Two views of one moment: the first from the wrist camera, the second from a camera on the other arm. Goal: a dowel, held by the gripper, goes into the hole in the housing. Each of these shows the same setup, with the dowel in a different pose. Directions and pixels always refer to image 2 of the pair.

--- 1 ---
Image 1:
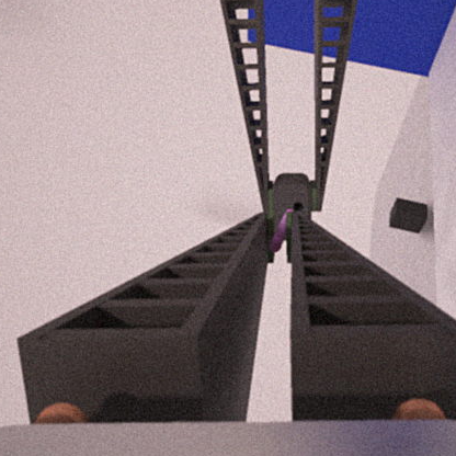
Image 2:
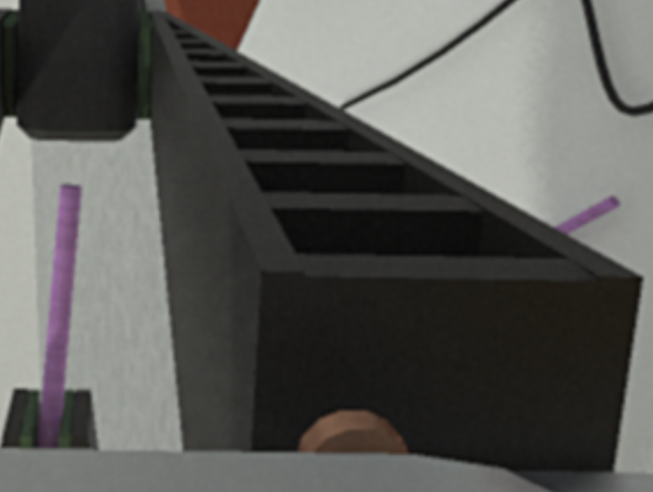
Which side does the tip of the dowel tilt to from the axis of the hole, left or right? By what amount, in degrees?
Right, 4 deg

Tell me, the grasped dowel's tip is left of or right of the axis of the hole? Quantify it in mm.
Left, 4.5 mm

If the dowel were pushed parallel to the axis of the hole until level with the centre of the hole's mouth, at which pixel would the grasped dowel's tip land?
(72, 126)

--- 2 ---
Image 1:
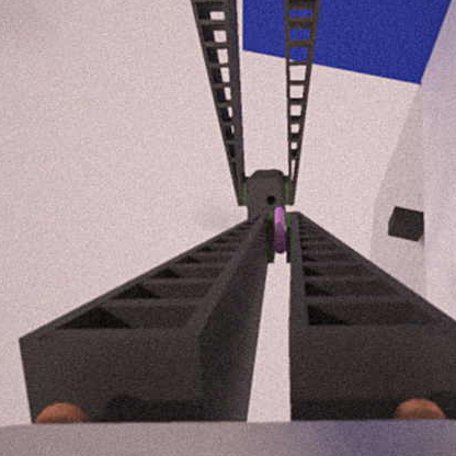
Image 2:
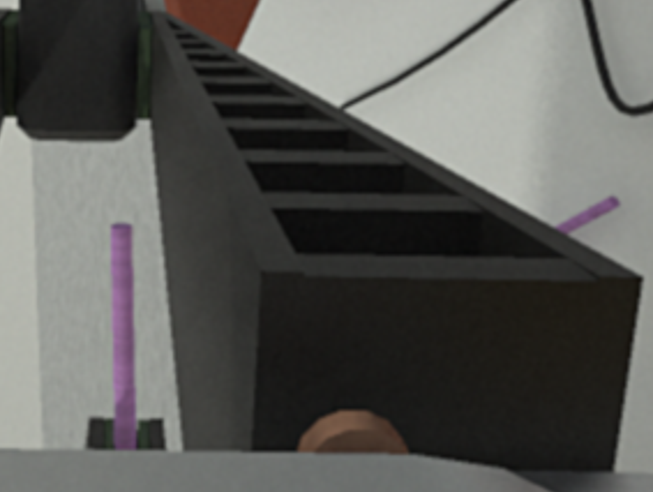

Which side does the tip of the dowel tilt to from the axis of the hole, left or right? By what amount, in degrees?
Left, 2 deg

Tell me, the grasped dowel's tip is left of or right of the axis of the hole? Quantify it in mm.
Right, 5.4 mm

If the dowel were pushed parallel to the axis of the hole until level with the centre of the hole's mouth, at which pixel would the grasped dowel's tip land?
(123, 126)

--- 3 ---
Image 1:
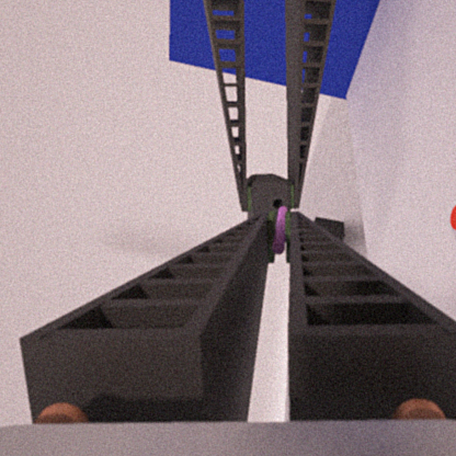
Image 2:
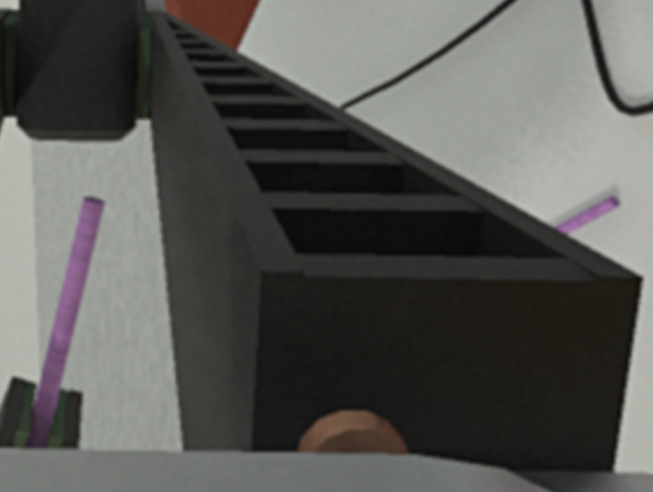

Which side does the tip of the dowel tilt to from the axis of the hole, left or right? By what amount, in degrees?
Right, 12 deg

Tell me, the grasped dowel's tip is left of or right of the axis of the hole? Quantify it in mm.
0.0 mm

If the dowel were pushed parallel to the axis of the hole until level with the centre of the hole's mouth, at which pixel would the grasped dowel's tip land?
(95, 126)

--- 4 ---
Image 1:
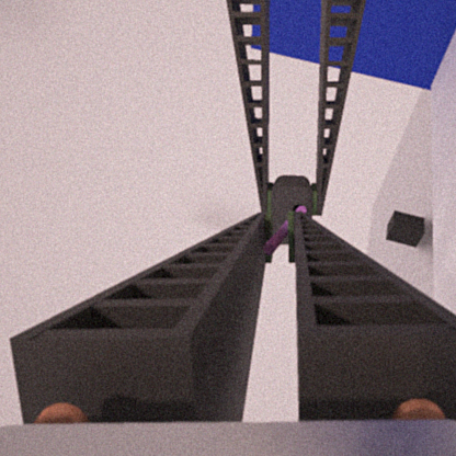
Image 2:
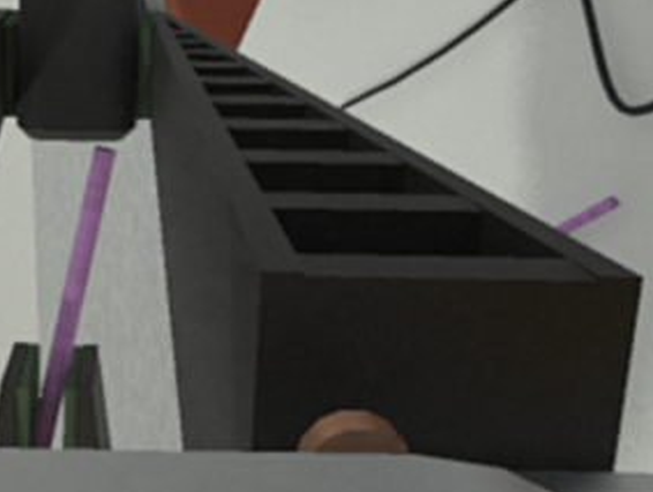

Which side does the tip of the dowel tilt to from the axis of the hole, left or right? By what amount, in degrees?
Right, 11 deg

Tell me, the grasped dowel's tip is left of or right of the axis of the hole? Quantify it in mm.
Right, 2.0 mm

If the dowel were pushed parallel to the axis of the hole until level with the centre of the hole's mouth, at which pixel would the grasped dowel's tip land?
(105, 129)

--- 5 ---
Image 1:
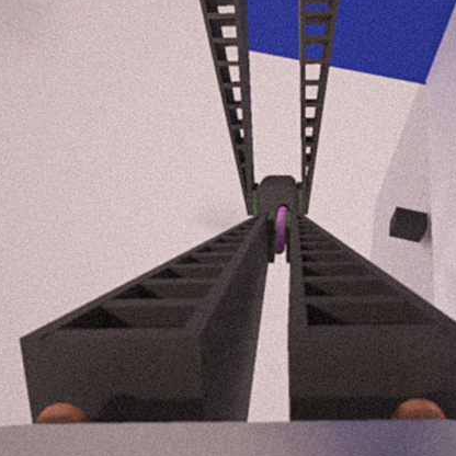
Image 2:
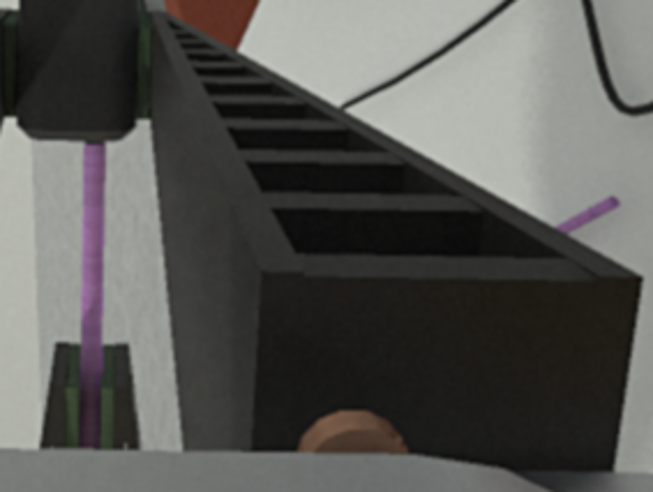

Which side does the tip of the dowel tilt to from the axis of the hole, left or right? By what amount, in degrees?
0 deg

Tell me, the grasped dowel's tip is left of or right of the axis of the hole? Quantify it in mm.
0.0 mm

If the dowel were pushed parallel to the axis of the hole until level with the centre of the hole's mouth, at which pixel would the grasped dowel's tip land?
(95, 128)

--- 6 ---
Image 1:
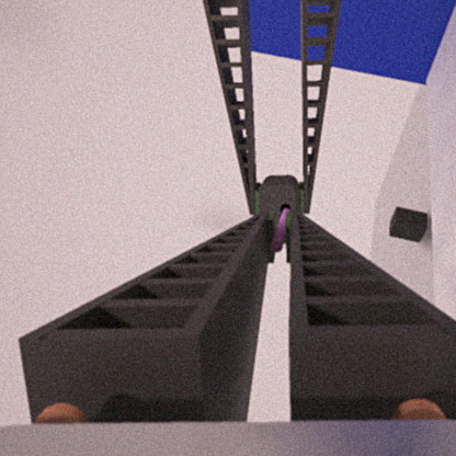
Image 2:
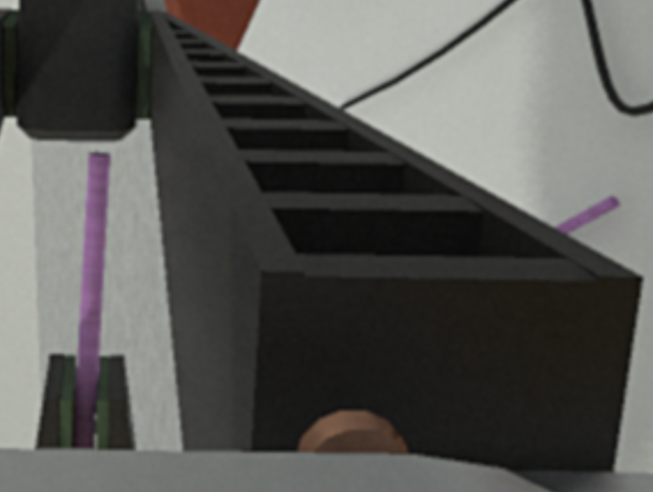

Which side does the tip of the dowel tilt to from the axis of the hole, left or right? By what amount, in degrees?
Right, 2 deg

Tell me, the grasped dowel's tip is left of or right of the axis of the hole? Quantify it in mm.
Right, 1.0 mm

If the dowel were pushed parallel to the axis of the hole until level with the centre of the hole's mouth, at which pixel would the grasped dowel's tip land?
(100, 126)
